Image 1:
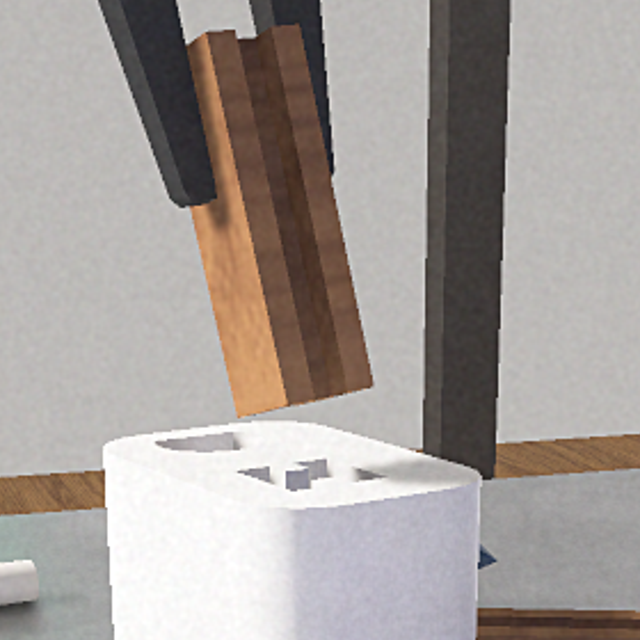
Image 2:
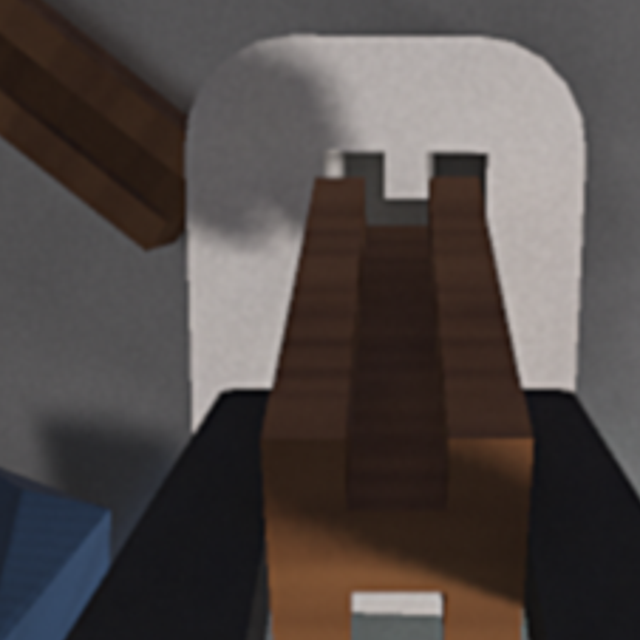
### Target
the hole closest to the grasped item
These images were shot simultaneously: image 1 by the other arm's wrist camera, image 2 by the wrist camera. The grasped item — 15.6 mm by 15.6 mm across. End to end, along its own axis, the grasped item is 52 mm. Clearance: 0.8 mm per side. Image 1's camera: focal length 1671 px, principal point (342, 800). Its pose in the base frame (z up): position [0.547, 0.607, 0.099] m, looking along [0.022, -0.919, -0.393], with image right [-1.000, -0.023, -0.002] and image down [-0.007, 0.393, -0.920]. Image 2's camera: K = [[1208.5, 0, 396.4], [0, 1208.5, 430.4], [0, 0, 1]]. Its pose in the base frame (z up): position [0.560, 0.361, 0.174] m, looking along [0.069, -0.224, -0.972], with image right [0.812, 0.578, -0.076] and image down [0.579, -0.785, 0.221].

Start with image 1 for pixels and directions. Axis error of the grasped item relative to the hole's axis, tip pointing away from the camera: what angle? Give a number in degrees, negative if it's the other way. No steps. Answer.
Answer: -11
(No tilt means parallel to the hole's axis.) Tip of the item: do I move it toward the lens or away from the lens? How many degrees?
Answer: Away from the lens, 11°
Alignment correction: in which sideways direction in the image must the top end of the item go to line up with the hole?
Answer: Right
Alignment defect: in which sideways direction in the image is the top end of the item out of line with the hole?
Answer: Left
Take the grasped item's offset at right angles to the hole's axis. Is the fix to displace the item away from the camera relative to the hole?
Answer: No
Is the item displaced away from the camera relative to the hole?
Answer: Yes
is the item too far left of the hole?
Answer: yes
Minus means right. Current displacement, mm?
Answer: 0.6 mm
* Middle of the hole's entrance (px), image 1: (310, 474)
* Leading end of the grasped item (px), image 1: (305, 402)
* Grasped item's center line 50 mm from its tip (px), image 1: (230, 60)
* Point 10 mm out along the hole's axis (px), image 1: (309, 408)
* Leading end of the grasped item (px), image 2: (396, 254)
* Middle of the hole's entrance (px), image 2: (404, 234)
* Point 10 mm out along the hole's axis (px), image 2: (397, 240)
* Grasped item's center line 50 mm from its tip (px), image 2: (396, 533)
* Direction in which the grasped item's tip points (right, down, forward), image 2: [0.00, -0.47, 0.88]
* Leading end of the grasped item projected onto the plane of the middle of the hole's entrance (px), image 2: (404, 246)
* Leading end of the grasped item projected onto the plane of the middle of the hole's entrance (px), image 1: (305, 472)
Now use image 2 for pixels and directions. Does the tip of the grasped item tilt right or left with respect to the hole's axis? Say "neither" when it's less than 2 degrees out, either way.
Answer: Left
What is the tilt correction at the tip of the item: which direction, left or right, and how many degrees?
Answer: Right, 4°
